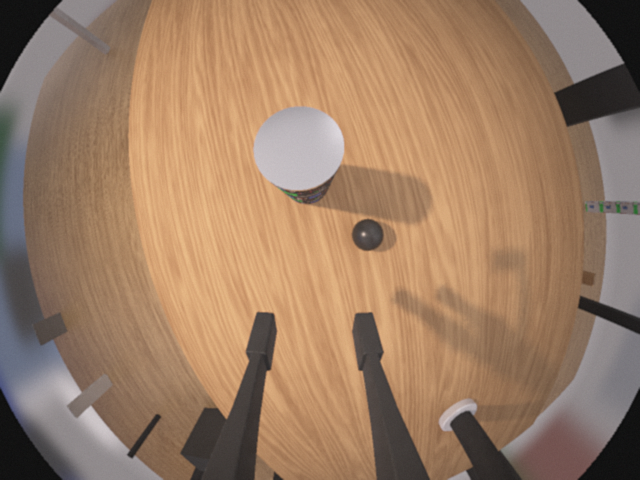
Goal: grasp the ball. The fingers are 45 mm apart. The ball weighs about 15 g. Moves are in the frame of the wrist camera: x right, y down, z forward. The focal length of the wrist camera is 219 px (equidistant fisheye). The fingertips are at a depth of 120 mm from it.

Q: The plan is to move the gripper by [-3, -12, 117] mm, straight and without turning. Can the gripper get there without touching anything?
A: Yes
